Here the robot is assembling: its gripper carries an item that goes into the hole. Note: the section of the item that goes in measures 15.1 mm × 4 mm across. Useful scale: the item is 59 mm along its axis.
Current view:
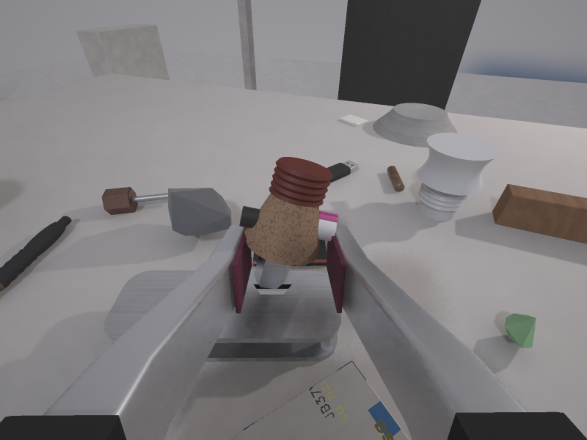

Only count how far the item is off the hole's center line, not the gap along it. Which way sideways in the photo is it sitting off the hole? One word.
left
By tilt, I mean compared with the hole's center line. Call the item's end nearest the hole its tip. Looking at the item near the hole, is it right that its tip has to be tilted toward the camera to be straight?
No
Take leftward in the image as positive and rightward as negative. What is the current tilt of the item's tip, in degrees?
16°
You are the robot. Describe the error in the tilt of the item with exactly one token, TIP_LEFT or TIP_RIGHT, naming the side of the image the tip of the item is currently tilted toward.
TIP_LEFT
